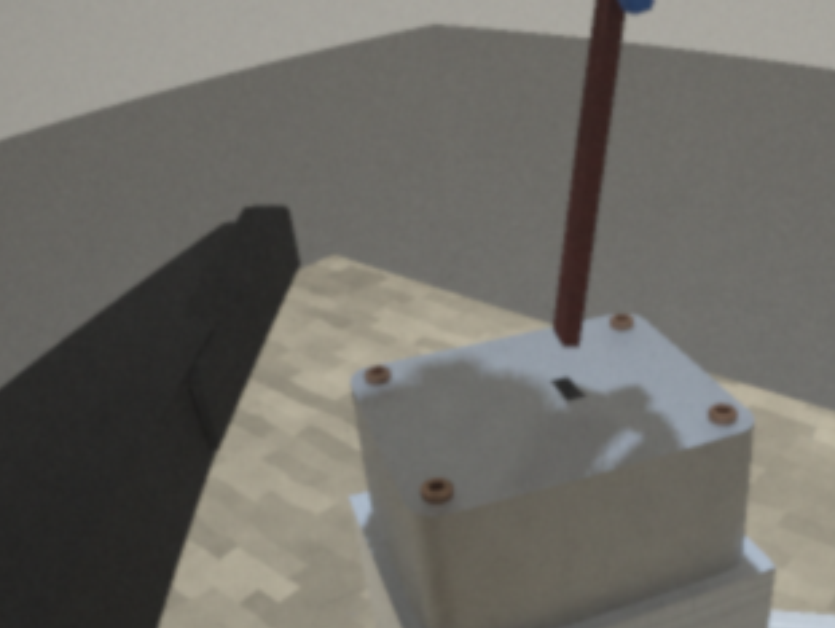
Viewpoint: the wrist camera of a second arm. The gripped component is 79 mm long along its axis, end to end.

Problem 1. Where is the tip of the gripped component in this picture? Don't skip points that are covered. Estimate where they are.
(565, 339)
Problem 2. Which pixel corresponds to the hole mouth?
(567, 388)
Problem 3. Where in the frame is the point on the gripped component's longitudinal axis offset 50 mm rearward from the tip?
(602, 61)
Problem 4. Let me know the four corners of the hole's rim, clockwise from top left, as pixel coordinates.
(549, 380), (568, 376), (586, 396), (567, 401)
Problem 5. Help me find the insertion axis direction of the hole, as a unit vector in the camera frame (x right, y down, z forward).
[0.00, 0.91, 0.42]
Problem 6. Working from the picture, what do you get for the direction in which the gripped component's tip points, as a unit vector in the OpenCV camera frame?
[-0.14, 0.92, 0.35]
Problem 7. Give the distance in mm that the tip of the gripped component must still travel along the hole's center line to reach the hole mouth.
10.2 mm
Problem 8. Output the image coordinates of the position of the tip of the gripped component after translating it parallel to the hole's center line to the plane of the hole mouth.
(567, 388)
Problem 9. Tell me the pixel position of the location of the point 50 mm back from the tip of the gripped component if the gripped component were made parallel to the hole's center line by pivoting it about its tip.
(558, 62)
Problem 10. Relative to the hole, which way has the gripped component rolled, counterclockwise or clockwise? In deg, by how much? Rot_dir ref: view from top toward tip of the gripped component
Can't tell exactly from this view: probably between 30 degrees clockwise and 1 degree counterclockwise. I'd look again from closer, or from another side.
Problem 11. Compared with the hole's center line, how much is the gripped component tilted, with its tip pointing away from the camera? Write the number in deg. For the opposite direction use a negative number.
-3
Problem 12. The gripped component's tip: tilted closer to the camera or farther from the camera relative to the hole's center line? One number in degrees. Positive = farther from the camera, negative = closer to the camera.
-3
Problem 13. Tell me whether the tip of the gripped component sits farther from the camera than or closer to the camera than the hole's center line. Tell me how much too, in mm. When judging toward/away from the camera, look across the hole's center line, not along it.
closer, 0.1 mm
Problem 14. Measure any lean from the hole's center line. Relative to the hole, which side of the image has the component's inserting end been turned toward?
Left
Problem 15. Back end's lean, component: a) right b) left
a
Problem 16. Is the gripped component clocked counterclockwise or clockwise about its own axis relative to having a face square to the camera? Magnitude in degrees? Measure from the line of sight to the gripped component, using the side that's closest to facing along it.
Can't tell exactly from this view: probably between 8 degrees counterclockwise and 38 degrees counterclockwise. I'd look again from closer, or from another side.
